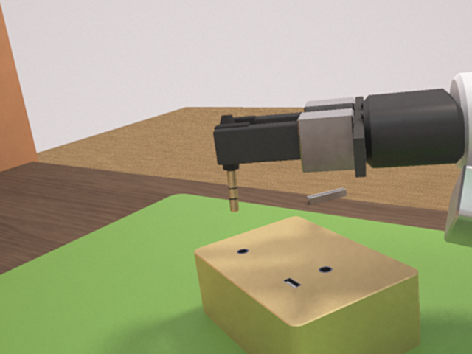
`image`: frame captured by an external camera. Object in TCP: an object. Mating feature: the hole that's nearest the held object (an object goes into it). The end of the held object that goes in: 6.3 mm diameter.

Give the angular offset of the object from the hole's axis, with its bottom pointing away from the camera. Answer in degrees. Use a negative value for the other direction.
-10
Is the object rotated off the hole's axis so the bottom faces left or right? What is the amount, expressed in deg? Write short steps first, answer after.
Bottom at (234, 211)
50 mm back along its center line: (228, 140)
If it were straight, that would be at (225, 143)
The difference has a component of 3.9 px right
At about 1.46 px/mm, that's 3.9 / 1.46 = 2.7 mm
Its rear end leans asin(2.7 / 50) = 3° that way, so its bottom points left
Answer: 3° left
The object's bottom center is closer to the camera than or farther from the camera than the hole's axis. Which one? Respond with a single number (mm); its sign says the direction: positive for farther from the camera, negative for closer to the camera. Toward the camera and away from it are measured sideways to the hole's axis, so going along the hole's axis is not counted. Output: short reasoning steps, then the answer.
Bottom at (234, 211), hole at (242, 251)
Gap along the axis ≈ 28.9 mm
Pushed straight in, it lands at (239, 249)
Its miss has a component of 2.6 px farther from the camera
Scale that way ≈ 0.58 px/mm
Offset = 2.6 / 0.58 = 4.5 mm
Answer: 4.5
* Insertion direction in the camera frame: [0.13, 0.95, 0.29]
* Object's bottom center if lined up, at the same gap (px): (237, 213)
